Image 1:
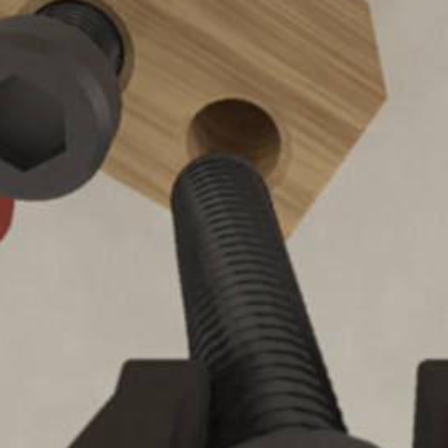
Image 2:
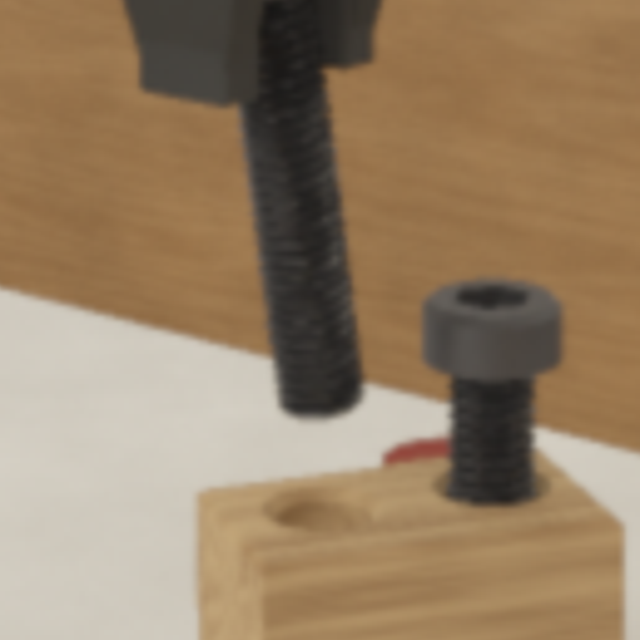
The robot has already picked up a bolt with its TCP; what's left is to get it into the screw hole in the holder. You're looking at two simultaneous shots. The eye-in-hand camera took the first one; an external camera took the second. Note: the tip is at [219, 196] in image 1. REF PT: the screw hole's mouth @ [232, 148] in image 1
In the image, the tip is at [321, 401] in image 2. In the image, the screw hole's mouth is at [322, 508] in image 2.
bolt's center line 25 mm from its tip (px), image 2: [305, 271]
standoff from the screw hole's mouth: 19.3 mm
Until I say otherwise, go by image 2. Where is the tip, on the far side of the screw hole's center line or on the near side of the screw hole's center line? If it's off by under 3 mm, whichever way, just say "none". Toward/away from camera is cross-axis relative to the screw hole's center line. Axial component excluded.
none
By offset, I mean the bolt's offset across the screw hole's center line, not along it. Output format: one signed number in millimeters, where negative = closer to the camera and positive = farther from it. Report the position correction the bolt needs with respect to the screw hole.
-1.1
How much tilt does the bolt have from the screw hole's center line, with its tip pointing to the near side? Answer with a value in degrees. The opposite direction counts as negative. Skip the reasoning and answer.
-8
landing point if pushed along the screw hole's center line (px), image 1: [227, 152]
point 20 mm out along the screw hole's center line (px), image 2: [321, 399]
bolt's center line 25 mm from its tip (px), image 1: [234, 267]
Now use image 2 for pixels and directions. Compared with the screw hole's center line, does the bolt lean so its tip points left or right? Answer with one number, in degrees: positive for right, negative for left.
6
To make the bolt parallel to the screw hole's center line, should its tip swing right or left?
left
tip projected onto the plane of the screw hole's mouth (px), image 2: [322, 505]
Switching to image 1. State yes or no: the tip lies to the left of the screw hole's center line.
yes
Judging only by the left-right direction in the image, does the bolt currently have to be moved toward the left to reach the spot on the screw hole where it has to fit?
No
